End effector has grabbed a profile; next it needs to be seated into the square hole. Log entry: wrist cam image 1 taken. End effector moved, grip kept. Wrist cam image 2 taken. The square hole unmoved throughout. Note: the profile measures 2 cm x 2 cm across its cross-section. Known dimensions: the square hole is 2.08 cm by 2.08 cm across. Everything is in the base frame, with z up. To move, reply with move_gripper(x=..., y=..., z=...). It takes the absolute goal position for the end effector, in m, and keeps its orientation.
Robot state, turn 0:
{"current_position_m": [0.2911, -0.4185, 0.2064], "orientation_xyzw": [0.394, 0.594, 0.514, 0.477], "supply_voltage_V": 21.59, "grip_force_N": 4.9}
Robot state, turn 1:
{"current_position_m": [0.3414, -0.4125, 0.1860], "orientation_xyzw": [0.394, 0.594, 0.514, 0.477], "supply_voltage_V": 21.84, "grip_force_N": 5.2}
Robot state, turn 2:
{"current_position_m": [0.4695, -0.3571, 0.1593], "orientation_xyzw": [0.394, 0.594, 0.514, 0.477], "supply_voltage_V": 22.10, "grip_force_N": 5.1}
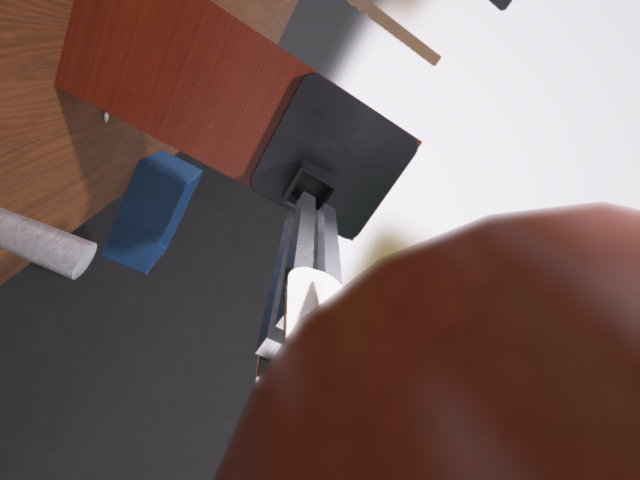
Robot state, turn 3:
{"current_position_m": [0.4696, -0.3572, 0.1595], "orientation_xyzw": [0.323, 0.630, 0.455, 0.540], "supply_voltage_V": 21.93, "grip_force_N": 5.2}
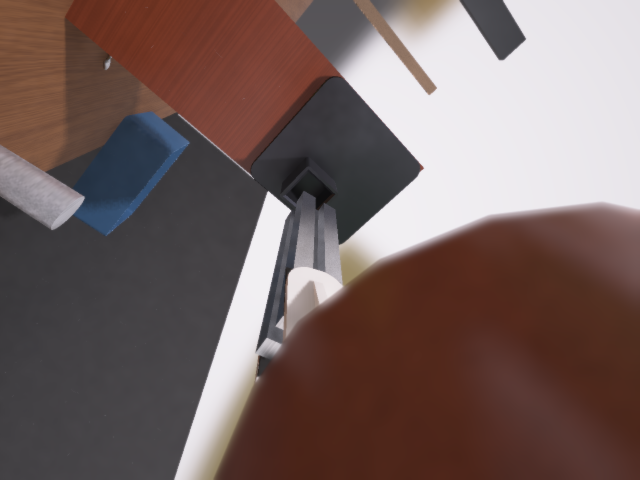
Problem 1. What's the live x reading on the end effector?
0.4696
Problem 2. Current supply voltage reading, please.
21.93 V
